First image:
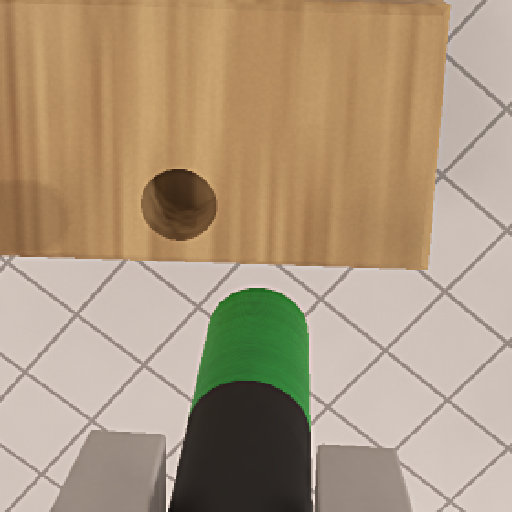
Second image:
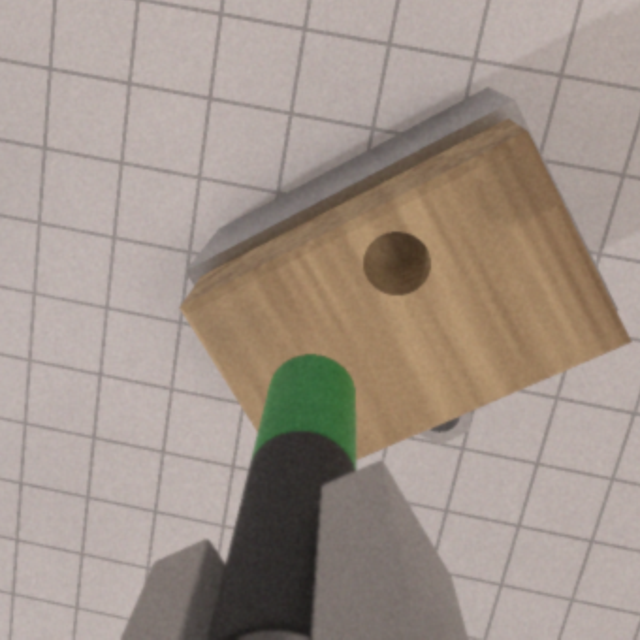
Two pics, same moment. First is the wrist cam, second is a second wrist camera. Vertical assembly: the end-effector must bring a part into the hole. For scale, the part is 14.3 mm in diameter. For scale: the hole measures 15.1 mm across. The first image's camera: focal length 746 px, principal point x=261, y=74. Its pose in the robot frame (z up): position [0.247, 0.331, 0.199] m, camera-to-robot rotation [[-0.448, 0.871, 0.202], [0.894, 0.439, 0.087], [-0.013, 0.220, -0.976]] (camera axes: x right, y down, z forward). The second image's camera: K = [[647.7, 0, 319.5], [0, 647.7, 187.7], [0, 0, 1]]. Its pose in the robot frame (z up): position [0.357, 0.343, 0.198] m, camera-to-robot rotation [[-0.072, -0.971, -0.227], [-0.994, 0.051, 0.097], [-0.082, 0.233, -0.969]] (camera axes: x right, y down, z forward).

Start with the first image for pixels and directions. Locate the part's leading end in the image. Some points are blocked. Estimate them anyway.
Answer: x=258, y=331
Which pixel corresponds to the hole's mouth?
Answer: x=178, y=205
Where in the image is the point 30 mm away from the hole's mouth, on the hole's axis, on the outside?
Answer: x=155, y=278
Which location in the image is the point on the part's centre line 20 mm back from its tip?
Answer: x=249, y=426
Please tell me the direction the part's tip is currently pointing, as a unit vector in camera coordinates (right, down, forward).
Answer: [0.05, -0.22, 0.97]
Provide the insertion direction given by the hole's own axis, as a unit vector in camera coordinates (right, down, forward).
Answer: [0.01, -0.22, 0.98]
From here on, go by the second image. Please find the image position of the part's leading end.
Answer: x=312, y=393
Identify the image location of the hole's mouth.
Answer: x=396, y=264
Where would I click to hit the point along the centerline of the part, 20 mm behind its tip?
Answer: x=303, y=472
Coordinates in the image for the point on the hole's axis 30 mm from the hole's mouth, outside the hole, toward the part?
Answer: x=402, y=322
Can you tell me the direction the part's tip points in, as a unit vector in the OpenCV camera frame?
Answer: [0.05, -0.22, 0.97]
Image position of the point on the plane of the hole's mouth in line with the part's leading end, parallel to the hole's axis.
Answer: x=329, y=291
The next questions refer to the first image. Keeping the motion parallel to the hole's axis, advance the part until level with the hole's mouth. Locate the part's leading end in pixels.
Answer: x=262, y=212
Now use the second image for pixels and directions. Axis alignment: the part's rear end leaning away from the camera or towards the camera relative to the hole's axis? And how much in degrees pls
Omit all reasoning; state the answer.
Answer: 1° towards
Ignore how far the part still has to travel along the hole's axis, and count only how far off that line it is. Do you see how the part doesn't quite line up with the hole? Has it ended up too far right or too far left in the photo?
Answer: It's ended up too far left.
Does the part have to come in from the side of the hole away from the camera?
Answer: Yes
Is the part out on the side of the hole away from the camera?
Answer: Yes
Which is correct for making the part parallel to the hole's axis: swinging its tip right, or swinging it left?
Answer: right
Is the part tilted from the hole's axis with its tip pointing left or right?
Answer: left
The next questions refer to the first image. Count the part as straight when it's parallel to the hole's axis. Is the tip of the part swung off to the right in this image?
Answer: Yes.
